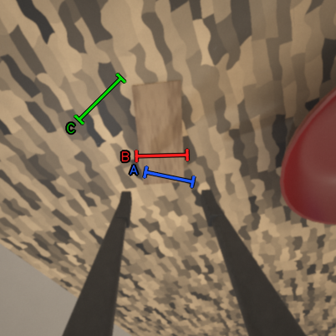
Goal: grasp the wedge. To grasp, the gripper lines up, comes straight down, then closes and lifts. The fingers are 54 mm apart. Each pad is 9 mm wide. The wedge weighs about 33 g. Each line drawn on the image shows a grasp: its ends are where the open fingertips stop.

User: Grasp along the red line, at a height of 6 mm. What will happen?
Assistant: It's held firmly, and lifts cleanly.
